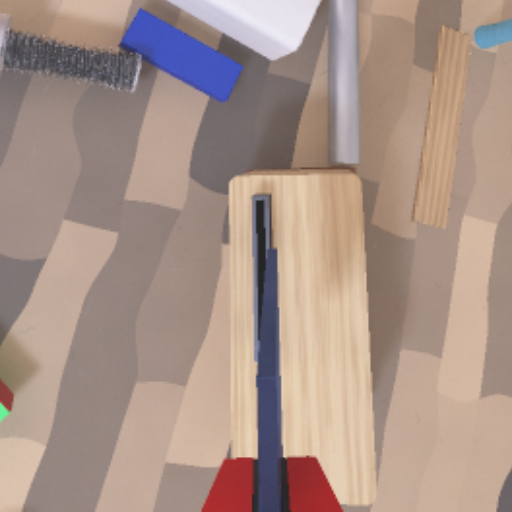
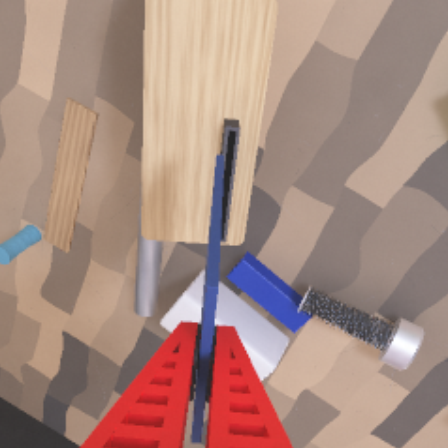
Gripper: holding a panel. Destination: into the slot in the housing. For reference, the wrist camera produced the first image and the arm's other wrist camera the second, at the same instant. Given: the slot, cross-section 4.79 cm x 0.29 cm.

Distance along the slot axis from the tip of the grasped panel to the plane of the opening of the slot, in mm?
42.8 mm
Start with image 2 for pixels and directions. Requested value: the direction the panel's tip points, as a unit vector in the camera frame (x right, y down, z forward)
[-0.01, -0.59, 0.81]
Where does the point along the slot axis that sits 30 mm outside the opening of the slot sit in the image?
[230, 226]
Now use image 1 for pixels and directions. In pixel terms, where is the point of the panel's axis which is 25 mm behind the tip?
[274, 395]
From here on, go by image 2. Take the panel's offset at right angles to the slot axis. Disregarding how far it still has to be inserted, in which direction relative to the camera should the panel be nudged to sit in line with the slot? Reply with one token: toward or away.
away
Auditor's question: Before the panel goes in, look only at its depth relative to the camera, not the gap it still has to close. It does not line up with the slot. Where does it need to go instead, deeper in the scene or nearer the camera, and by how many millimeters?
Deeper in the scene, 9.3 mm
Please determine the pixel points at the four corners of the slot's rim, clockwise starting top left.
[228, 130], [236, 131], [223, 239], [216, 239]
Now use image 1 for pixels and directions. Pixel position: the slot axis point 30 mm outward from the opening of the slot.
[250, 300]
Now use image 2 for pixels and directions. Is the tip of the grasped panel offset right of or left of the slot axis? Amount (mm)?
5.9 mm left
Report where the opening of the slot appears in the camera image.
[225, 188]
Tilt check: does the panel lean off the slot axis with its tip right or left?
Right
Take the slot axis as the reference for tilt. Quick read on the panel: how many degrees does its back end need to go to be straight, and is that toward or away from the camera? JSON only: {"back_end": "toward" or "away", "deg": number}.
{"back_end": "away", "deg": 3}
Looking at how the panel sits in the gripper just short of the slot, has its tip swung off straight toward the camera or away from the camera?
Its tip has swung 3° away from the camera.
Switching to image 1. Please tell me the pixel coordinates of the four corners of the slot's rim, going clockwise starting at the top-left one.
[255, 200], [264, 199], [267, 357], [258, 357]
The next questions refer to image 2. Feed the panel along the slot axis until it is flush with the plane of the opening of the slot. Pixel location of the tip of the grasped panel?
[208, 168]
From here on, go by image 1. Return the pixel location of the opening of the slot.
[261, 277]
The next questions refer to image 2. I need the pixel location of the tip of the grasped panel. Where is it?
[213, 223]
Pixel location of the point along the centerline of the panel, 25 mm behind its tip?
[210, 261]
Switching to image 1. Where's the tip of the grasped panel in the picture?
[274, 348]
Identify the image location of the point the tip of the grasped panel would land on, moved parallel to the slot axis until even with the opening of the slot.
[286, 303]
